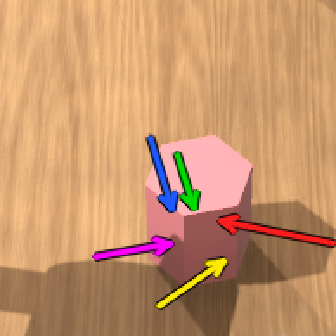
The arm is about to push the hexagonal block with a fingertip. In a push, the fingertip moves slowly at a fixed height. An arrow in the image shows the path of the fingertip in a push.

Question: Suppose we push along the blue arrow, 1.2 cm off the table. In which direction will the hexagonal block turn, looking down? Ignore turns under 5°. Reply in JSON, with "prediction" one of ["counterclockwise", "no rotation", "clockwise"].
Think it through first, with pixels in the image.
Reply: The push goes from (150, 138) to (171, 208).
In the image, it goes mostly down.
The center of mass is at (199, 211). Projected to the push's height, it's at (199, 228).
The push's line passes left of the center of mass.
Pushing down, left of the center of mass, turns it counterclockwise.
Answer: {"prediction": "counterclockwise"}
